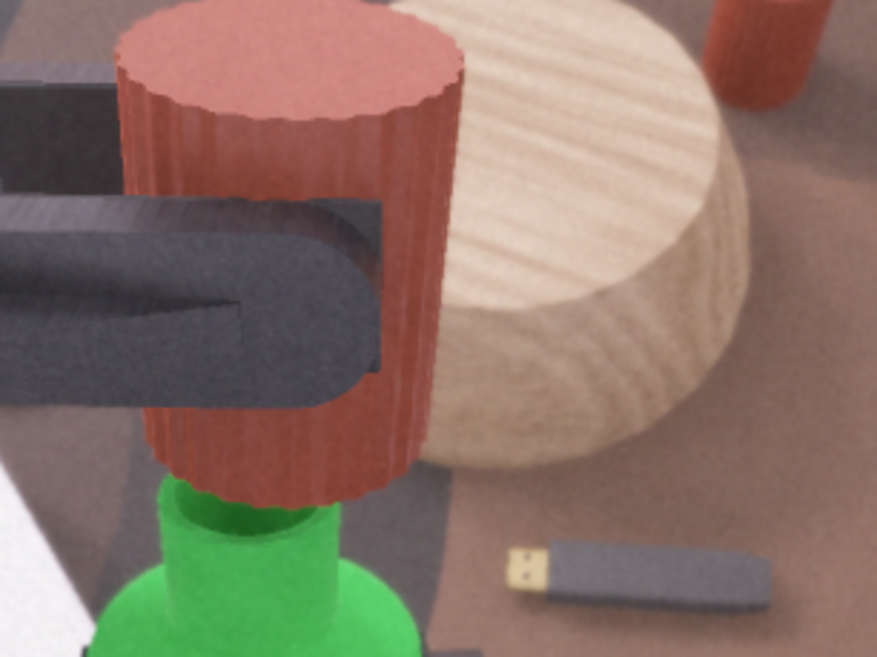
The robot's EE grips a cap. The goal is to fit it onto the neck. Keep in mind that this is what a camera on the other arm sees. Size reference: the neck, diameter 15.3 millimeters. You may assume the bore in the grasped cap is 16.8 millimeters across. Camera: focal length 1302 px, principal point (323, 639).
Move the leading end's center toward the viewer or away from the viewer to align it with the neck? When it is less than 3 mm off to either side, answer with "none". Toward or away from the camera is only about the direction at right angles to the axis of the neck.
Away
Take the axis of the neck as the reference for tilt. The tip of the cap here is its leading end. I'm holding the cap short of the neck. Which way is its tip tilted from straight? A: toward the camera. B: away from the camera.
B
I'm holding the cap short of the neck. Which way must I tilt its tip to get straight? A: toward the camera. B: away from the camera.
A
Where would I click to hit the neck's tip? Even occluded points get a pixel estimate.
(248, 491)
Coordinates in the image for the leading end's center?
(286, 422)
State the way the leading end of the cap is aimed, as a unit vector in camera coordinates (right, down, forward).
[-0.03, 0.72, 0.69]
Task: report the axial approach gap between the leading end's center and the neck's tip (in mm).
9
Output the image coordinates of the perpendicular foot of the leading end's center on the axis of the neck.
(245, 395)
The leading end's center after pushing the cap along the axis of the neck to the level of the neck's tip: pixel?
(287, 518)
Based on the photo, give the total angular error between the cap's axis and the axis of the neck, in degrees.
3
